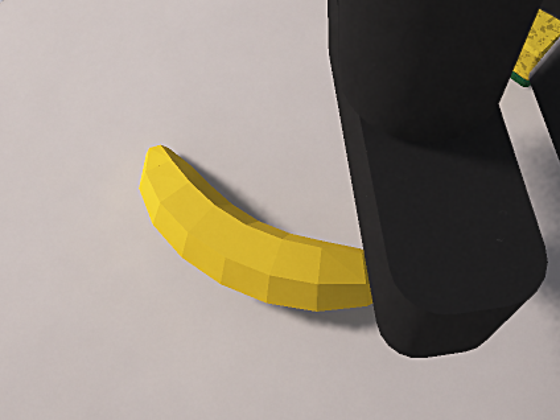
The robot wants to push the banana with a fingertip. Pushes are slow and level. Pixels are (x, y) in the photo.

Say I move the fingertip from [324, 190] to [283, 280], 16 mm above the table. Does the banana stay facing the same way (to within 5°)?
No.
